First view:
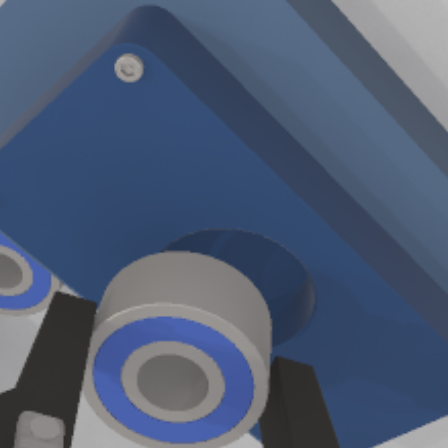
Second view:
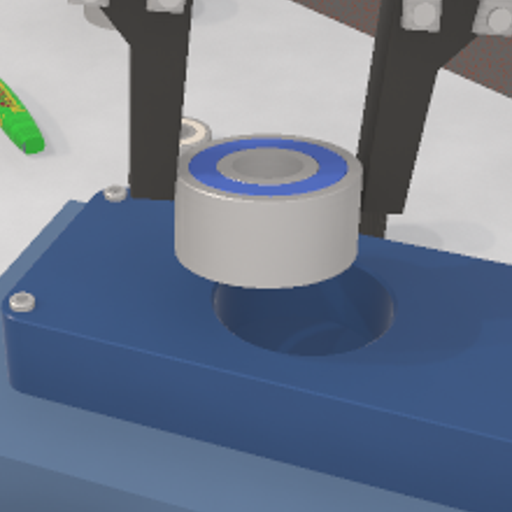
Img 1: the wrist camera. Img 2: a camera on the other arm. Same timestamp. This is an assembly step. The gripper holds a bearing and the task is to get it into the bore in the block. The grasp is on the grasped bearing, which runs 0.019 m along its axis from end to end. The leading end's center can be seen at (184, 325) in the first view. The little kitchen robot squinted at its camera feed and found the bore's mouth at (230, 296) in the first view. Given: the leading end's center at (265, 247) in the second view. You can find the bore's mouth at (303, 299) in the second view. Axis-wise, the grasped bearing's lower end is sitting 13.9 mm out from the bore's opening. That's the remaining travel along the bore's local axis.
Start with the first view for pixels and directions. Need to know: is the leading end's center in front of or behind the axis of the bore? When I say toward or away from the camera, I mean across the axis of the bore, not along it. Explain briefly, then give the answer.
The first view: leading end at (184, 325), bore at (230, 296)
The second view: leading end at (265, 247), bore at (303, 299)
Let g be the gap along the axis, d the offset away from the first view's camera, and s the offset to the right in the first view
s ≈ -9.1 mm
In the first view it looks 8.1 mm out along the axis: 0.69 g + 0.72 d + 0.03 s = 8.1
In the second view it looks 10.3 mm out along the axis: 0.82 g - 0.52 d + 0.22 s = 10.3
Solving: g = 13.9 mm, d = -1.7 mm
Answer: in front
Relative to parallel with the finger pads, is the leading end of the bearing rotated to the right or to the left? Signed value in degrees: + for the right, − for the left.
6
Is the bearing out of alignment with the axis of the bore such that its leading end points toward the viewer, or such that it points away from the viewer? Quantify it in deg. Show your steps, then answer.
If it were straight, the bearing would be seen about 47° from end-on
It's seen about 39° from end-on
Its tail end leans 47 - 39 = 8° toward the viewer, so its leading end points away from the viewer
Answer: away, 8 deg
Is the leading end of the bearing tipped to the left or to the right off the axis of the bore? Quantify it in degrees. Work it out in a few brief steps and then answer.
Leading end at (184, 325)
10 mm back along its center line: (178, 355)
If it were straight, that would be at (176, 359)
The difference has a component of 1.0 px to the right
At about 4.72 px/mm, that's 1.0 / 4.72 = 0.2 mm
Its tail end leans asin(0.2 / 10) = 1° that way, so its leading end points to the left
Answer: left, 1 deg
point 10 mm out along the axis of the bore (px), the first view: (225, 326)
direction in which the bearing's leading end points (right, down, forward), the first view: [0.11, -0.44, 0.89]
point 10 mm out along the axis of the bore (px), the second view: (307, 261)
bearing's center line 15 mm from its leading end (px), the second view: (267, 181)
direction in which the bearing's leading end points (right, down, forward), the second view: [0.03, 0.85, 0.52]
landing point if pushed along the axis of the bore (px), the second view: (262, 301)
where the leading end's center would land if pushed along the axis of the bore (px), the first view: (194, 283)
